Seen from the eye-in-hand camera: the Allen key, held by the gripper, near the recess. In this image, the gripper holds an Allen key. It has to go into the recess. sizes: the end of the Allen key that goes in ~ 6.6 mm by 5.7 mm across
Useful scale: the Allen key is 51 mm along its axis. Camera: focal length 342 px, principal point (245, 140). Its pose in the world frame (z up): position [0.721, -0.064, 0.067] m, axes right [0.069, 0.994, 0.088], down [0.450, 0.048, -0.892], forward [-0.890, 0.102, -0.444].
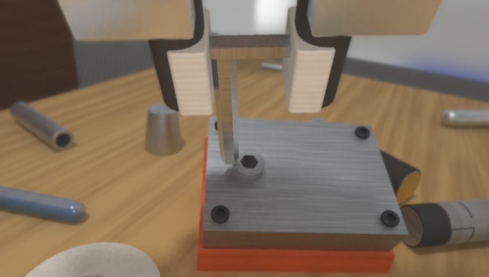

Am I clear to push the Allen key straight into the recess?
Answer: Not yet. Swing the Allen key's back end 6° right, pivoting on its tip. Shift the Allen key 7 mm right and 1 mm farther from the camera. Then push it straight in.
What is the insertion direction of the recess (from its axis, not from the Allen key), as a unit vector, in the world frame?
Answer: [-0.41, 0.00, -0.91]
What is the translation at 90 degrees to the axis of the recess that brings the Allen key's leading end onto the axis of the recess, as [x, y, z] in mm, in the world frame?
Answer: [-0.4, 7.2, 0.2]
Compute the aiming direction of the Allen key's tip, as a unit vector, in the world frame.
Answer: [-0.41, 0.11, -0.91]
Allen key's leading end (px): (229, 158)
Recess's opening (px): (249, 161)
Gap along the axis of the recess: 2 mm
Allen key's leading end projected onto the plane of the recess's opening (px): (229, 161)
